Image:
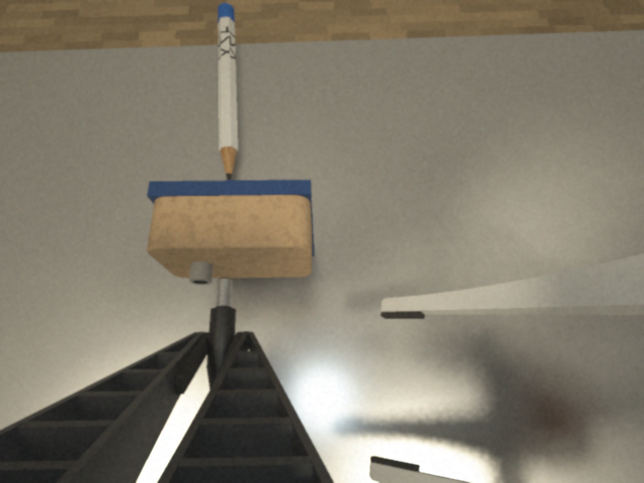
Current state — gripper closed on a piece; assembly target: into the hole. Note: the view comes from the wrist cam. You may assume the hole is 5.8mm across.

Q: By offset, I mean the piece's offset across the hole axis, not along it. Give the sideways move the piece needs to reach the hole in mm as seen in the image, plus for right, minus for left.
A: -8.6 mm

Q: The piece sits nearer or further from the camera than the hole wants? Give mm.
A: Nearer, 13.6 mm.
